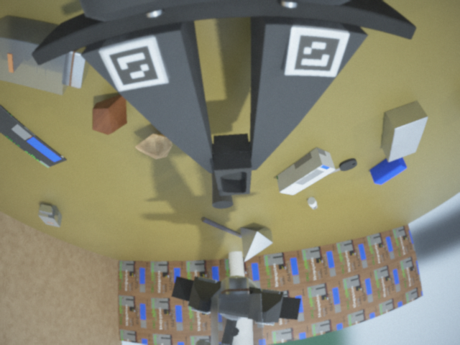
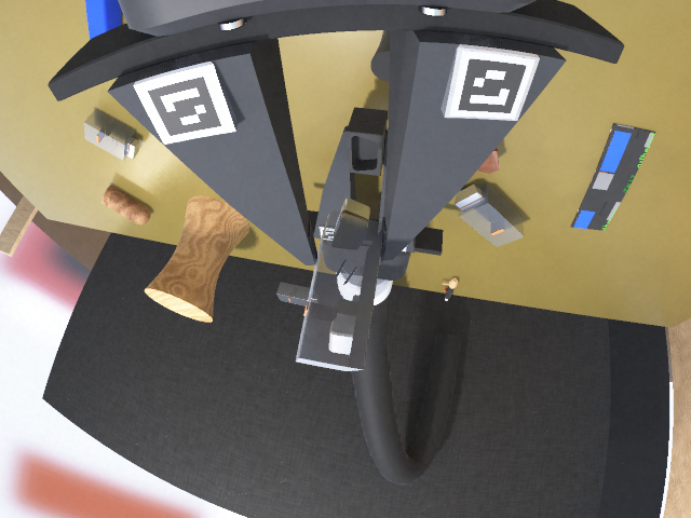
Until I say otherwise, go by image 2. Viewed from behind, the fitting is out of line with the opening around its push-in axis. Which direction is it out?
Clockwise
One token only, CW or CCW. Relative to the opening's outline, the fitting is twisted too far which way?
CW
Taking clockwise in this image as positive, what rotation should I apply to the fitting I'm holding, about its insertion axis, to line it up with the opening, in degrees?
-14.4°
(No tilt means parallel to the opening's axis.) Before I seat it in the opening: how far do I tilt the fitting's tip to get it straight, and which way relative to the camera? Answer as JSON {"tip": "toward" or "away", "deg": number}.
{"tip": "away", "deg": 6.2}
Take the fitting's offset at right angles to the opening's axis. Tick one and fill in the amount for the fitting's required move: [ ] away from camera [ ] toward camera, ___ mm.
Away from camera, 16 mm
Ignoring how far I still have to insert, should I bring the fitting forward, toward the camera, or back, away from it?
I should bring it back.
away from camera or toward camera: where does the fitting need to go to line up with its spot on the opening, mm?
away from camera, 16 mm
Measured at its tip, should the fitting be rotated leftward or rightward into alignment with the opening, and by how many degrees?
Rightward, 2.5°
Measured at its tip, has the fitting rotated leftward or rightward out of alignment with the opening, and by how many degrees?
Leftward, 2.5°
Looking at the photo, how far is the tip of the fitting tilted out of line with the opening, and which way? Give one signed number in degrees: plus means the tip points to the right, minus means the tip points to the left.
-2.5°
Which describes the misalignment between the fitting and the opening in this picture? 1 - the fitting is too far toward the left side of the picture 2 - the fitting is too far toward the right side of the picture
2
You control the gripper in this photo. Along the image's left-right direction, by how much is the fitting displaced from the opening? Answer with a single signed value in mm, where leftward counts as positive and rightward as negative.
-1 mm
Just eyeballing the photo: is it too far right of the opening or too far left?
It's too far right.
